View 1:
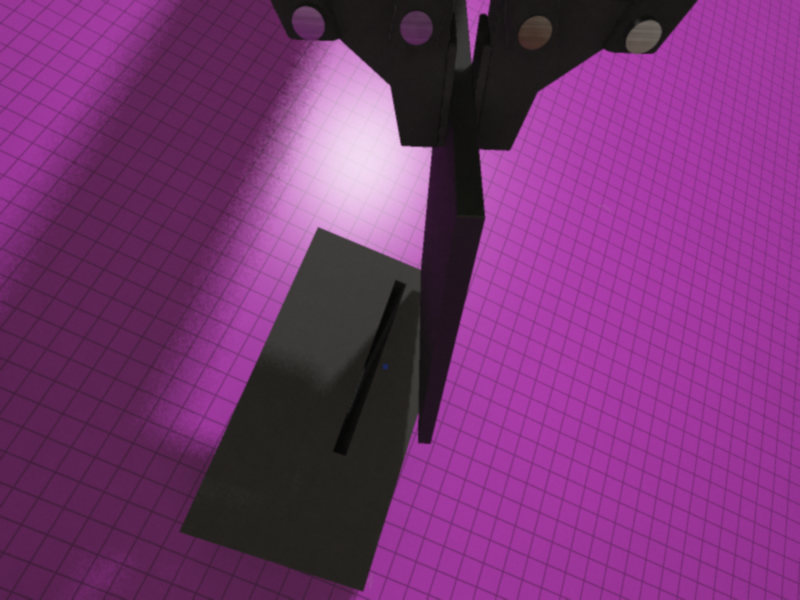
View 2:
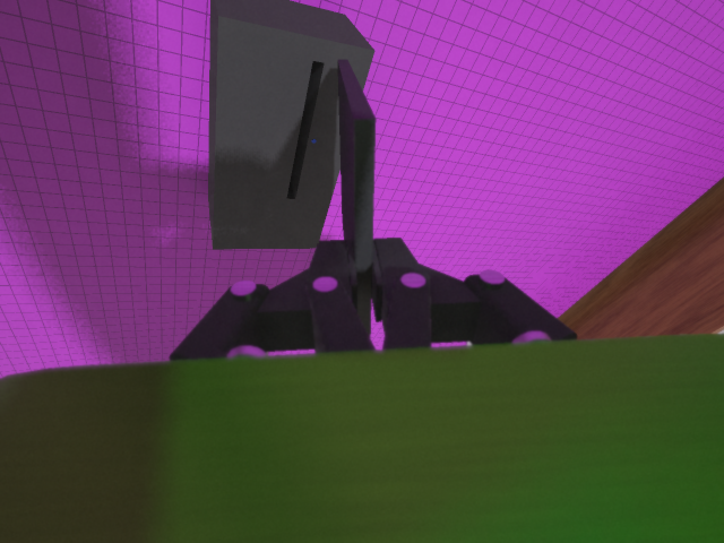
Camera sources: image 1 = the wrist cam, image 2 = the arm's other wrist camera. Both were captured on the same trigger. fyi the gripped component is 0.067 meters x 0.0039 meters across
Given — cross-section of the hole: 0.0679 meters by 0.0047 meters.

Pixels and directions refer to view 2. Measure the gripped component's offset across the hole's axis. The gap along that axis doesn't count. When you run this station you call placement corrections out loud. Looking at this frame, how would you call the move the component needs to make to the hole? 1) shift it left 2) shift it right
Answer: 1
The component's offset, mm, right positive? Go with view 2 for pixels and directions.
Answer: 15.3 mm
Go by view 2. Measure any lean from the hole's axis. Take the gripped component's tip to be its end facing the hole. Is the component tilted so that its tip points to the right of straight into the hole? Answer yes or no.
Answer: yes
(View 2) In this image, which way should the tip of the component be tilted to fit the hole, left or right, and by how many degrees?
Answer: Left, 7 degrees
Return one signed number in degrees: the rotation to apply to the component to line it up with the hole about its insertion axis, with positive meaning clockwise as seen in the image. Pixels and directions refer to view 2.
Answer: 14
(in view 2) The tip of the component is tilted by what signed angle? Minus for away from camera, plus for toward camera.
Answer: -19°
